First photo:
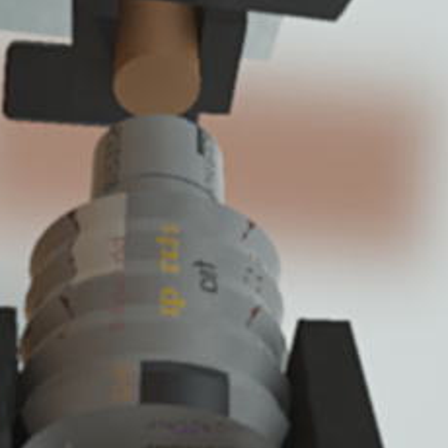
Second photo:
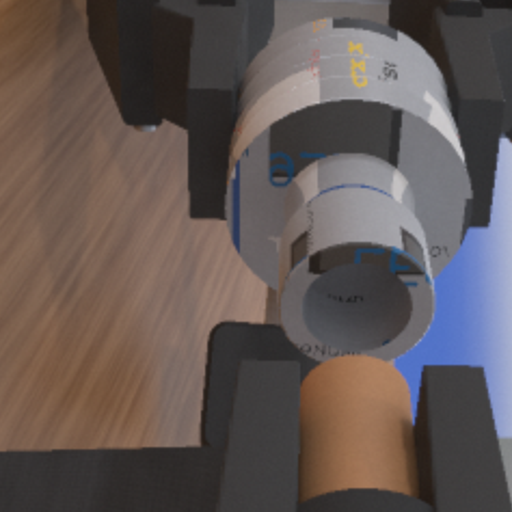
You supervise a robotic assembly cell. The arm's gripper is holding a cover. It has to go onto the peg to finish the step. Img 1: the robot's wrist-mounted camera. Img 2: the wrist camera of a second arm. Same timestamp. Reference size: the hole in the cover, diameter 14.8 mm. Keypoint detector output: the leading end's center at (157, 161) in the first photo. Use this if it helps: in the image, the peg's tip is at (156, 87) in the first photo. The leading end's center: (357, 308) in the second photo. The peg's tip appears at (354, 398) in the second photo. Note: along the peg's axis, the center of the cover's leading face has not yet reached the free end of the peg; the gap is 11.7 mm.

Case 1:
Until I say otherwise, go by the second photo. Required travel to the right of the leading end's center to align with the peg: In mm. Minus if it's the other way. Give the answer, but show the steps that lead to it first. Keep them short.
Leading end at (357, 308), peg at (354, 398)
Gap along the axis ≈ 11.7 mm
Pushed straight on, it lands at (359, 364)
Its miss has a component of 7.0 px to the right
Scale that way ≈ 7.94 px/mm
Offset = 7.0 / 7.94 = 0.9 mm
Final answer: -0.9
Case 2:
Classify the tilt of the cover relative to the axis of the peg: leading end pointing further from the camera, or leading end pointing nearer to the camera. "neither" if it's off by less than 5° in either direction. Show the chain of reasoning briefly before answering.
Leading end at (357, 308)
50 mm back along its center line: (343, 129)
If it were straight, that would be at (349, 133)
The difference has a component of 3.9 px nearer to the camera
At about 5.3 px/mm, that's 3.9 / 5.3 = 0.7 mm
Its rear end leans asin(0.7 / 50) = 1° that way, so its leading end points further from the camera
Final answer: neither
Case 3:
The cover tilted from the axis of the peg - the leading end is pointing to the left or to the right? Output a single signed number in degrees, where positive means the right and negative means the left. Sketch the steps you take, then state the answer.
Leading end at (357, 308)
50 mm back along its center line: (343, 129)
If it were straight, that would be at (349, 133)
The difference has a component of 5.7 px to the left
At about 5.95 px/mm, that's 5.7 / 5.95 = 1.0 mm
Its rear end leans asin(1.0 / 50) = 1° that way, so its leading end points to the right
Final answer: 1
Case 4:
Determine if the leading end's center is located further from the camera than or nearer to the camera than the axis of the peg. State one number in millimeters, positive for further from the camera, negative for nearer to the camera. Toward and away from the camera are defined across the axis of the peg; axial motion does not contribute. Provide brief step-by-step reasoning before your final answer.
Leading end at (357, 308), peg at (354, 398)
Gap along the axis ≈ 11.7 mm
Pushed straight on, it lands at (359, 364)
Its miss has a component of 34.5 px nearer to the camera
Scale that way ≈ 6.14 px/mm
Offset = 34.5 / 6.14 = 5.6 mm
Final answer: -5.6
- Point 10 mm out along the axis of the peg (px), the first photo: (157, 128)
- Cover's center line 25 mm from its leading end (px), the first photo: (154, 280)
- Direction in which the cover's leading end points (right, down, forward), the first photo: [0.01, -0.74, 0.67]
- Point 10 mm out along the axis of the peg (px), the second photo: (352, 350)
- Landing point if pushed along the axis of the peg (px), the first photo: (156, 113)
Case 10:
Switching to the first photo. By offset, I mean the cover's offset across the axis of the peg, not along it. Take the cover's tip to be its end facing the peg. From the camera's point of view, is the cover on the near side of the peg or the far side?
The far side.
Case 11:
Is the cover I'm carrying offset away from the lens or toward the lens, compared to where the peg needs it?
It's offset away from the lens.
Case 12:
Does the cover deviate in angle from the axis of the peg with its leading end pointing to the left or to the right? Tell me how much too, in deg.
1° right
